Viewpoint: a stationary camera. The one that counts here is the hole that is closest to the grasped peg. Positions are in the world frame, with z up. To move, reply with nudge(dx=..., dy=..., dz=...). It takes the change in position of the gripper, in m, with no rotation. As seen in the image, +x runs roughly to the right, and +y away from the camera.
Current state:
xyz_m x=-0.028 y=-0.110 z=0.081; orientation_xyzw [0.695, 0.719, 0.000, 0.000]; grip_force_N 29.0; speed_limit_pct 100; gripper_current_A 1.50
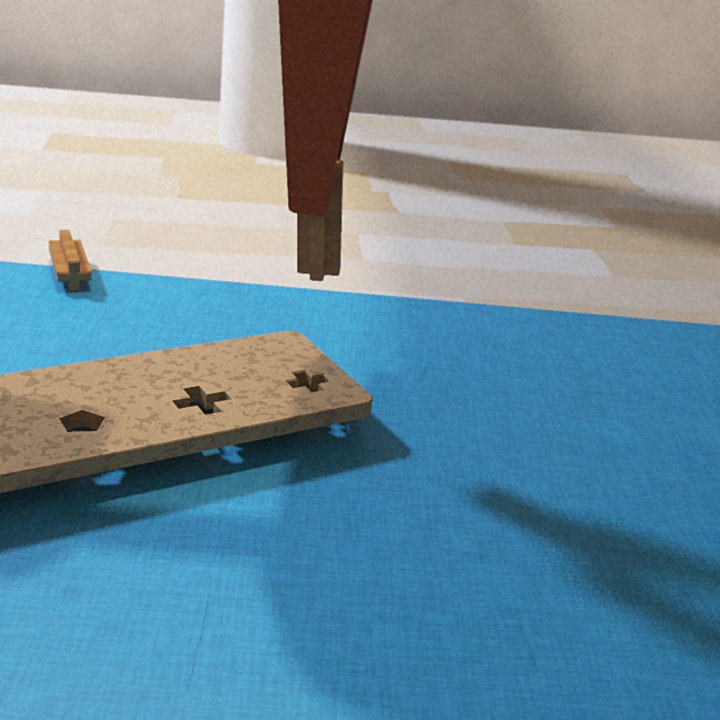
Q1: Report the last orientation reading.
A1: [0.695, 0.719, 0.000, 0.000]

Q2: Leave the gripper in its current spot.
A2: nudge(dx=0.000, dy=0.000, dz=0.000)

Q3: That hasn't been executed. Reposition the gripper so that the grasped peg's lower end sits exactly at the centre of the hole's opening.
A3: nudge(dx=0.000, dy=0.000, dz=-0.041)
